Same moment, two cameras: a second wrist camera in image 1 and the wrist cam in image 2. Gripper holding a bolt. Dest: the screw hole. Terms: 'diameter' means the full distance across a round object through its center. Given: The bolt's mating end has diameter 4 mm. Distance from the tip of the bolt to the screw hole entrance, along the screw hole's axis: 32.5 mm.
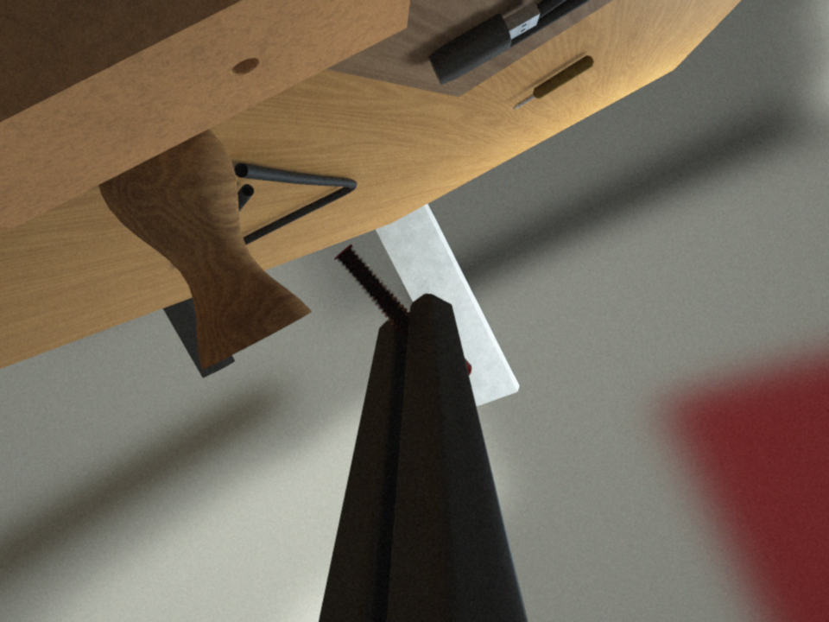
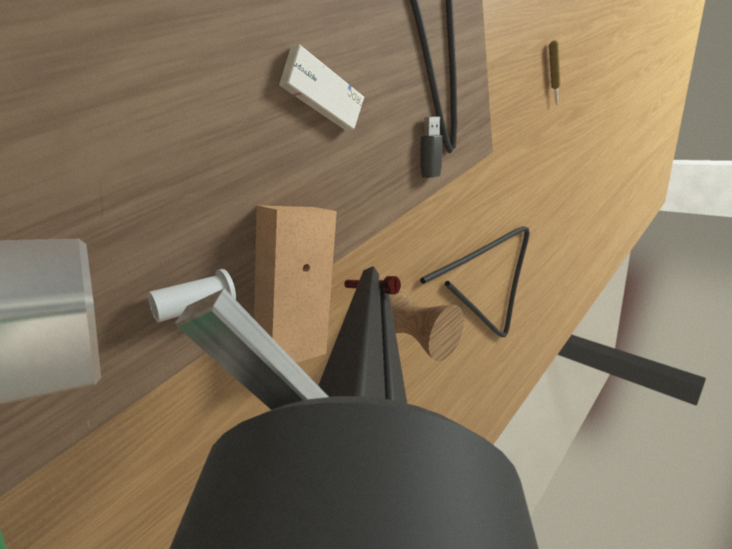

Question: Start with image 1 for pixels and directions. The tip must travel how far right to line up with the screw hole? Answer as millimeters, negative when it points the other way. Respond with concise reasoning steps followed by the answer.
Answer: Tip at (342, 251), screw hole at (245, 67)
Gap along the axis ≈ 32.5 mm
Pushed straight in, it lands at (245, 67)
Its miss has a component of 0.2 px right
Scale that way ≈ 6.35 px/mm
Offset = 0.2 / 6.35 = 0.0 mm
Answer: 0.0
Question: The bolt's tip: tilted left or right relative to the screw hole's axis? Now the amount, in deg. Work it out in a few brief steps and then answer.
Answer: Tip at (342, 251)
10 mm back along its center line: (382, 297)
If it were straight, that would be at (370, 305)
The difference has a component of 14.0 px right
At about 6.01 px/mm, that's 14.0 / 6.01 = 2.3 mm
Its rear end leans asin(2.3 / 10) = 13° that way, so its tip points left
Answer: left, 13 deg
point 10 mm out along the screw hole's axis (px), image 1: (276, 125)
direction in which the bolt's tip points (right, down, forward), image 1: [-0.65, -0.75, -0.13]
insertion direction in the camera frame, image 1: [-0.46, -0.88, -0.11]
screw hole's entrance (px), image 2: (306, 268)
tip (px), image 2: (347, 283)
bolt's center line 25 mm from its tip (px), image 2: (387, 284)
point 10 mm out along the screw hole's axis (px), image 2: (317, 272)
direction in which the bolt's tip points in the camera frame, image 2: [-0.70, 0.00, 0.71]
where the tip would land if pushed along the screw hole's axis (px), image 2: (306, 268)
